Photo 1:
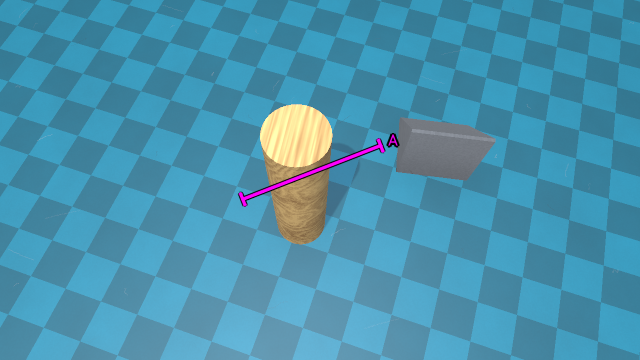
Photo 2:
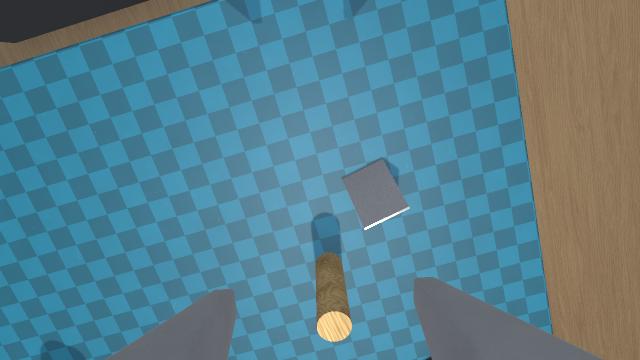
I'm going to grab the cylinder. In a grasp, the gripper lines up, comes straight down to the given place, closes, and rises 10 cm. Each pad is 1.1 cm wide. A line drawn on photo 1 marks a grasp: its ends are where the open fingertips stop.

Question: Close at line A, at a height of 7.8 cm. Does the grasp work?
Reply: Yes.

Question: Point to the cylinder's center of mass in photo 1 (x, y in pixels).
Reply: [299, 186]
